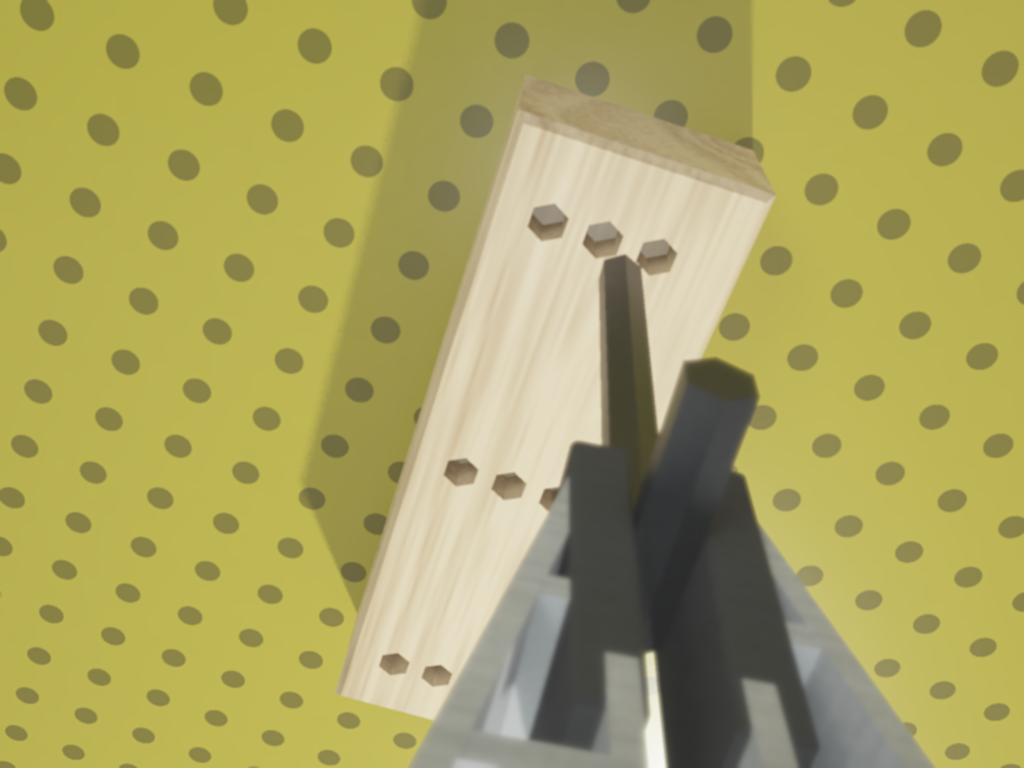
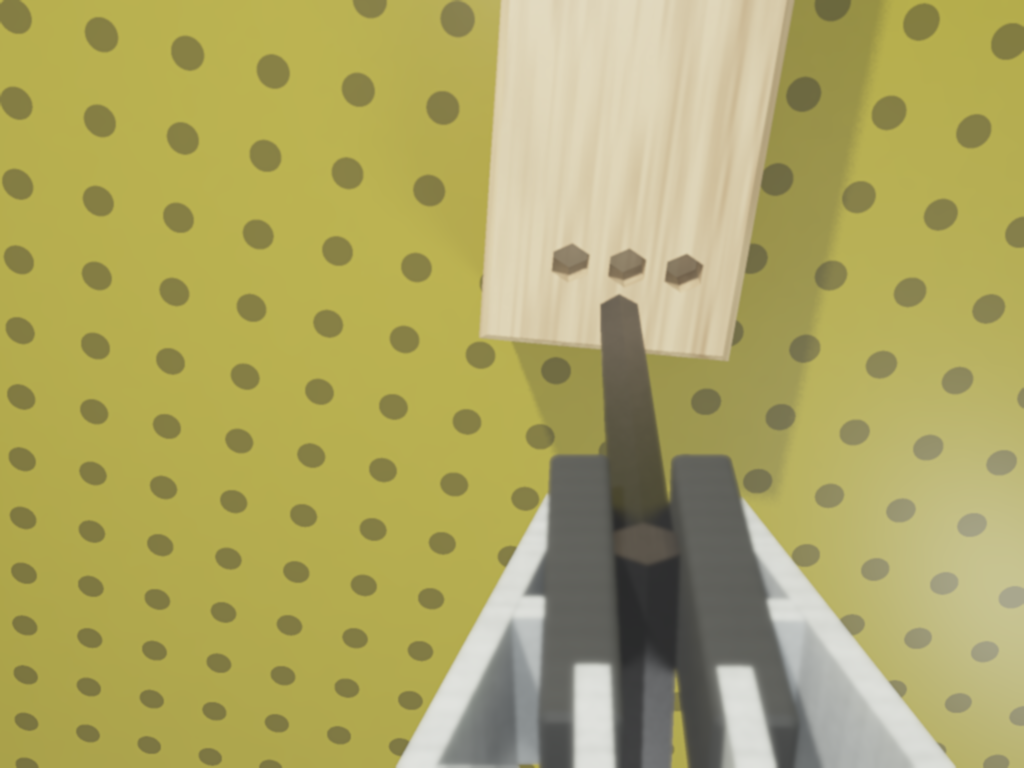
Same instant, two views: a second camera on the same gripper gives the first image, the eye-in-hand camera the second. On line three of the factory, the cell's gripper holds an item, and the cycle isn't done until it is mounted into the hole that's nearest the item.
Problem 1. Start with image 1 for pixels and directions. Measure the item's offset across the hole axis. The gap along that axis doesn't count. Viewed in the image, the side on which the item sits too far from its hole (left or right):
Right

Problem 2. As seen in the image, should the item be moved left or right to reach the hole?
Left

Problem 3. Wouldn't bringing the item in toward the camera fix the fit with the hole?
No

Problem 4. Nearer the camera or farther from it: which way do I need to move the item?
Farther from it.

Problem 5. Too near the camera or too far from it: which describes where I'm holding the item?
Too near the camera.

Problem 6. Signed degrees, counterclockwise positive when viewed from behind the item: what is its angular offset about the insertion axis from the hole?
+6

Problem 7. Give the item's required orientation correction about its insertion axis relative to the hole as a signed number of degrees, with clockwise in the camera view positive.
6°

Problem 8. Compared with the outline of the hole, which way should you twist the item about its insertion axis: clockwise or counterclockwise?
Twist it clockwise.

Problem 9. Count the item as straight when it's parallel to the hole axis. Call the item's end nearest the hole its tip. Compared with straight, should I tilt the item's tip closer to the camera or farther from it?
Farther from the camera.

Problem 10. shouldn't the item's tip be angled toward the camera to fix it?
no

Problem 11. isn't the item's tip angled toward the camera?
yes
